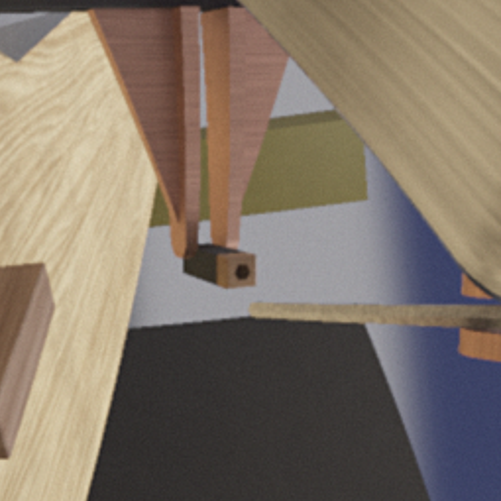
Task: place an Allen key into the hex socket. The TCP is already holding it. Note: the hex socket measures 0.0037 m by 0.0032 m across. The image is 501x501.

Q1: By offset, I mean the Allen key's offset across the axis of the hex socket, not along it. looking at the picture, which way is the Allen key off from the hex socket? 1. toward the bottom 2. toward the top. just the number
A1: 1
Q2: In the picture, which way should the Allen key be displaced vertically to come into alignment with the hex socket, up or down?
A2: Up
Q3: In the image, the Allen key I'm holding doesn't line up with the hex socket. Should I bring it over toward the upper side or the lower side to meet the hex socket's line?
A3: upper
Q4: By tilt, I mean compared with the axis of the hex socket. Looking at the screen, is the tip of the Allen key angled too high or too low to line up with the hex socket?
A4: Too low
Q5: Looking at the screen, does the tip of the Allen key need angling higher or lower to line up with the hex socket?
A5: Higher
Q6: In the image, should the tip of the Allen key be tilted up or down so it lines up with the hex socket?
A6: up
